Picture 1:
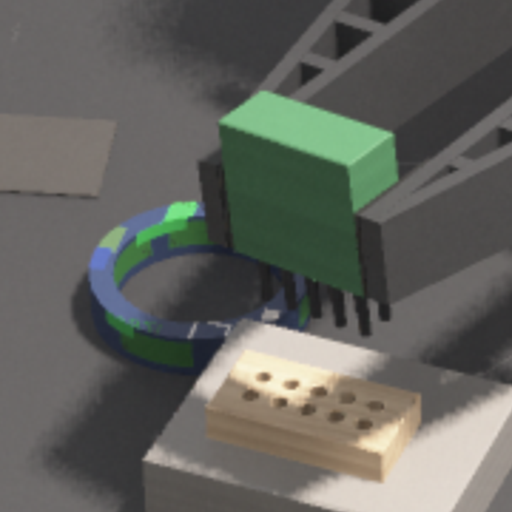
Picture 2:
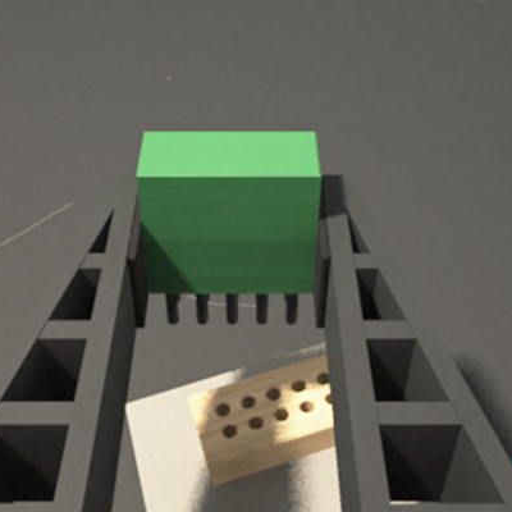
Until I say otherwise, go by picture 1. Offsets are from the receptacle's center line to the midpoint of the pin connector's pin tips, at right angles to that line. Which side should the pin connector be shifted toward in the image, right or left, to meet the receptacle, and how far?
Left, 2 mm

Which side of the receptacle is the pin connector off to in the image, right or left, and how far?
Right, 2 mm

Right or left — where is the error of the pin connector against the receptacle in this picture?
Right

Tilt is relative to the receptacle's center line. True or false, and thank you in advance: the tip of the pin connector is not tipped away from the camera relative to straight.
True

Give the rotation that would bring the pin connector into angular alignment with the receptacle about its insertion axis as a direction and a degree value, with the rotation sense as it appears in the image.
anticlockwise 16 deg

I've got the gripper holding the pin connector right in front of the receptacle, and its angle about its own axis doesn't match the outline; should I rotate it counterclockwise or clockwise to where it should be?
Rotate it 16° counterclockwise.

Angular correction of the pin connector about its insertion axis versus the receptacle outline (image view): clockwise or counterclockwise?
counterclockwise

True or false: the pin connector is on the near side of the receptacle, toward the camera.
True

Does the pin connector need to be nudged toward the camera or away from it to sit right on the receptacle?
Away from it

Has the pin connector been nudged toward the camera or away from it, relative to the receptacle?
Toward it

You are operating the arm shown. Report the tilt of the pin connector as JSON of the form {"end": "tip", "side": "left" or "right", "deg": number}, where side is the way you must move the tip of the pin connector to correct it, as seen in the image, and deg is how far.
{"end": "tip", "side": "left", "deg": 5}

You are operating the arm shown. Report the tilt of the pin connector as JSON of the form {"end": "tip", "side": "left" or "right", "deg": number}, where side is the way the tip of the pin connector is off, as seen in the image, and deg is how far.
{"end": "tip", "side": "right", "deg": 5}
